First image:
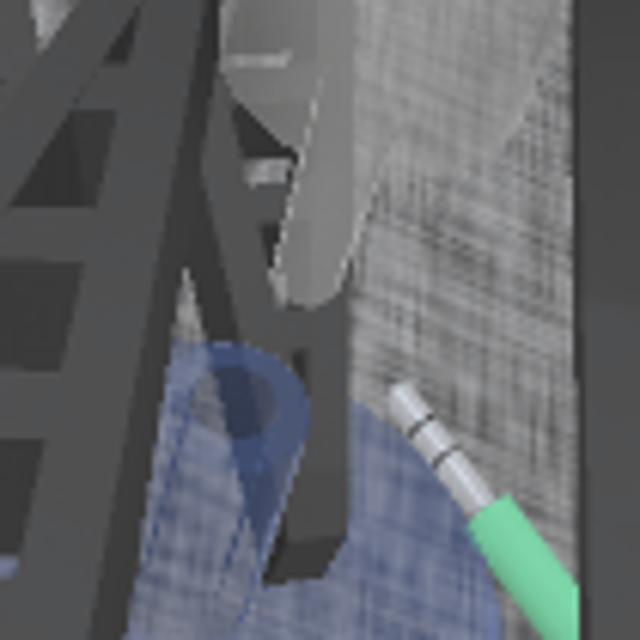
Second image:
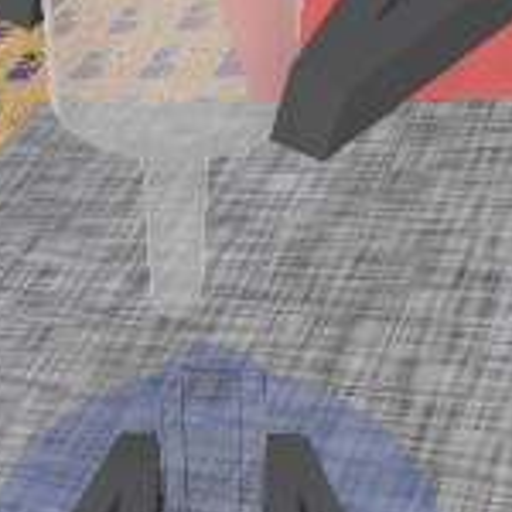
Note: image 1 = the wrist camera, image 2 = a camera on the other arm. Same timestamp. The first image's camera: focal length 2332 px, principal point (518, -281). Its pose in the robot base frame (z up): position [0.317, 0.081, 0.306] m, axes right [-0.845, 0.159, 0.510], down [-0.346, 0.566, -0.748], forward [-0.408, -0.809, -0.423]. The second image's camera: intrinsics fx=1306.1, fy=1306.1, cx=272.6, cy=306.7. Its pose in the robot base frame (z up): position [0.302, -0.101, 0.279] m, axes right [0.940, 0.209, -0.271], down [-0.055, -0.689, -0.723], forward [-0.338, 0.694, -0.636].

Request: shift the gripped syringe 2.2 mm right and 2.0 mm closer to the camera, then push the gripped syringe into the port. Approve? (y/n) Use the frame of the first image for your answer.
No. That move goes the wrong way. Tilt the gripped syringe's tail end 3.1° farther from the camera, pivoting on its tip. Shift the gripped syringe 2.2 mm left and 2.0 mm closer to the camera. Then push it straight in.
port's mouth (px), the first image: (233, 402)
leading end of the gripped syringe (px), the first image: (305, 278)
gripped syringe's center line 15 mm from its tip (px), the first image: (353, 123)
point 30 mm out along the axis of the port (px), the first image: (327, 78)
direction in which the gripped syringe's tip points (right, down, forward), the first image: [-0.25, 0.77, 0.59]
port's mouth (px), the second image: (211, 380)
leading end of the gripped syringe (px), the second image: (176, 300)
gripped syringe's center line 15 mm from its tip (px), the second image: (174, 159)
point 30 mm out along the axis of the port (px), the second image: (205, 119)
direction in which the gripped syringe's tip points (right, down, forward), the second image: [-0.04, 0.76, 0.65]
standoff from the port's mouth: 11.0 mm
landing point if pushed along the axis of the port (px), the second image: (180, 385)
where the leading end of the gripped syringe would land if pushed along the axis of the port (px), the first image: (272, 387)
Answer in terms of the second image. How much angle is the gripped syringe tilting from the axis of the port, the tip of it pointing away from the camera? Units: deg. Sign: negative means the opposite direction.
-2.7
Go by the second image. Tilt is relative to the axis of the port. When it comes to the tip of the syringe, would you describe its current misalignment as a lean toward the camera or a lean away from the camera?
Toward
